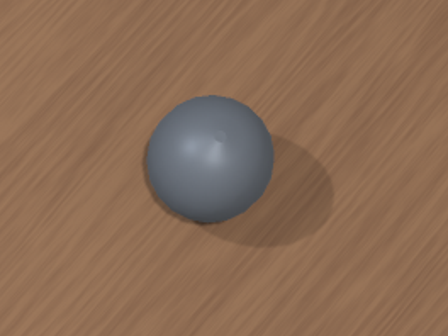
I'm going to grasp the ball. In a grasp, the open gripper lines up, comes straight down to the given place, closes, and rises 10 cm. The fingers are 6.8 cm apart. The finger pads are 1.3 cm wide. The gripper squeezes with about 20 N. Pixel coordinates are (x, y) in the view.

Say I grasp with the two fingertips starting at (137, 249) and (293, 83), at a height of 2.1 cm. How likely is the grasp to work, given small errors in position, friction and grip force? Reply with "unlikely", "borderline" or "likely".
likely
